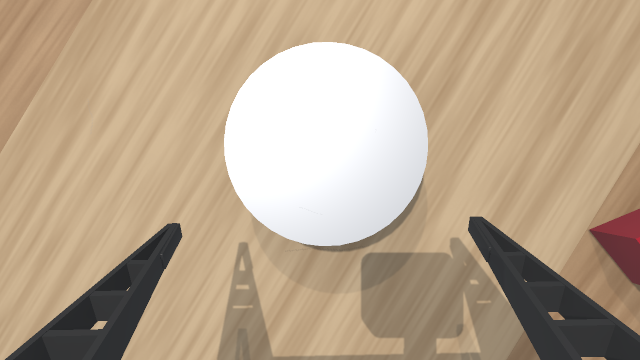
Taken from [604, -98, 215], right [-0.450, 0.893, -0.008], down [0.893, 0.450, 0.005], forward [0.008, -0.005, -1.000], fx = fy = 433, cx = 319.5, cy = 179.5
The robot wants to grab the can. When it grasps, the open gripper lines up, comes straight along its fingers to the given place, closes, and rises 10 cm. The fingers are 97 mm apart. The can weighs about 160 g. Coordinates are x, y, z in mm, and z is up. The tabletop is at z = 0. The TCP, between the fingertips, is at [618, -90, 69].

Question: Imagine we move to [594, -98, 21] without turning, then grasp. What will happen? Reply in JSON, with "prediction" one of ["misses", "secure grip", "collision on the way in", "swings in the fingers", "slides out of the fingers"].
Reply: {"prediction": "secure grip"}

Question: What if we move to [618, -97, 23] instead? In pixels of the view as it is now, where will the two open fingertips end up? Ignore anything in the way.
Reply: [201, 210] and [419, 205]

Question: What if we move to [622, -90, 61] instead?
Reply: [183, 237] and [455, 231]

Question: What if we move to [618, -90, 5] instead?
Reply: [224, 214] and [424, 209]

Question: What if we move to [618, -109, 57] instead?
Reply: [147, 203] and [413, 197]
